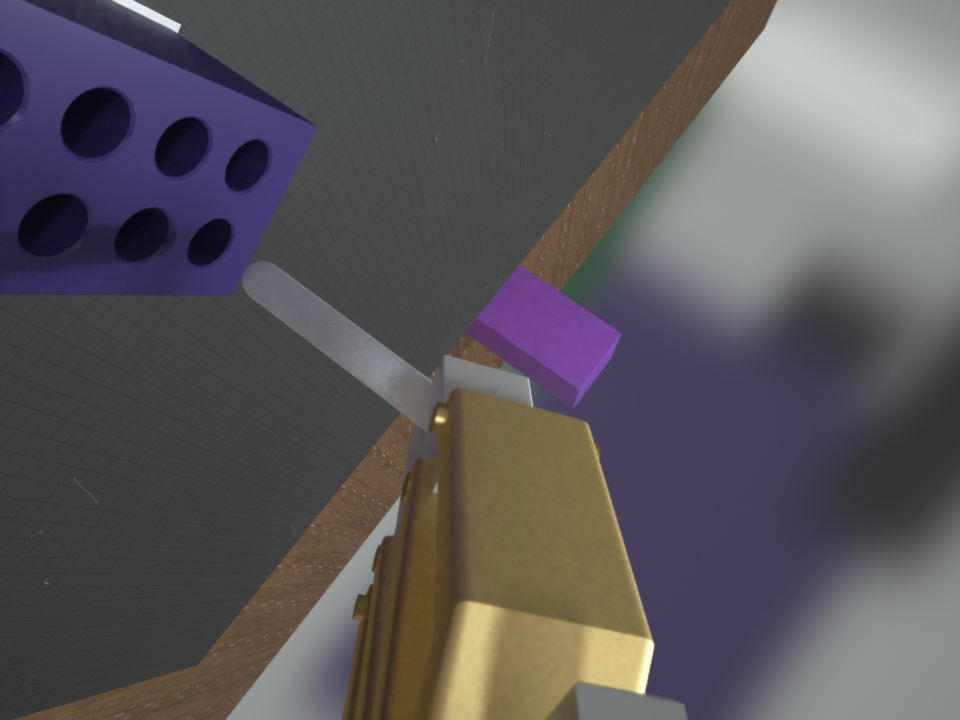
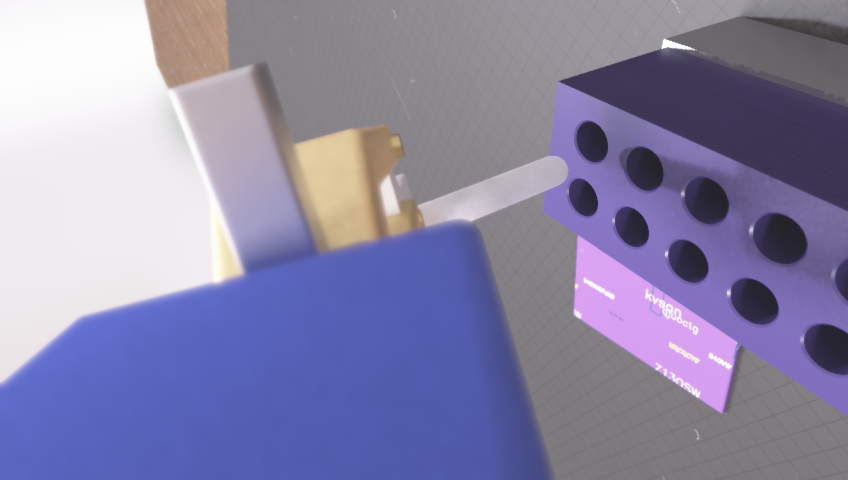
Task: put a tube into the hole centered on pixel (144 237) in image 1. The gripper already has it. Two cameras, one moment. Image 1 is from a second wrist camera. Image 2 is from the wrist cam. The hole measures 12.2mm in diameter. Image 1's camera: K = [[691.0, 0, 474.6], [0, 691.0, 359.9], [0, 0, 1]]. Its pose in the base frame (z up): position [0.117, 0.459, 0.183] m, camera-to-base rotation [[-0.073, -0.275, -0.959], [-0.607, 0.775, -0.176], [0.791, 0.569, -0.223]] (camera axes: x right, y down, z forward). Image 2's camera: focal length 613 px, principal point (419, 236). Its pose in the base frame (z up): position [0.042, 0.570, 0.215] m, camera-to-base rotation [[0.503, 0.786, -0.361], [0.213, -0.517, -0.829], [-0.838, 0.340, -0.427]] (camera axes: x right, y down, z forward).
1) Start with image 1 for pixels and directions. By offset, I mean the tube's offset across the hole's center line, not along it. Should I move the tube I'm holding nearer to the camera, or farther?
I should move it nearer.
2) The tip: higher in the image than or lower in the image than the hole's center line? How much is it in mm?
higher, 7 mm
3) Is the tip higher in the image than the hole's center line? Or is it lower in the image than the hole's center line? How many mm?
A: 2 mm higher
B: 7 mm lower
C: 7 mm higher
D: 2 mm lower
C
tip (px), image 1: (249, 270)
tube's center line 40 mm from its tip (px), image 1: (394, 380)
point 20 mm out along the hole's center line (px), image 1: (217, 293)
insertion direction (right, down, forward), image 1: [-0.79, -0.57, 0.22]
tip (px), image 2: (563, 166)
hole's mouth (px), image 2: (642, 169)
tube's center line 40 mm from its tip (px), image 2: (445, 213)
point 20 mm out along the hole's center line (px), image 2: (589, 193)
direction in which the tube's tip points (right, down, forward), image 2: [0.84, -0.34, 0.43]
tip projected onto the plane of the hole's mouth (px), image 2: (599, 152)
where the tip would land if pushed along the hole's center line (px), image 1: (203, 236)
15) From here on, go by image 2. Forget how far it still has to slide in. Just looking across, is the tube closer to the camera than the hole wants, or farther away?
farther away
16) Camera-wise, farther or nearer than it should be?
Farther
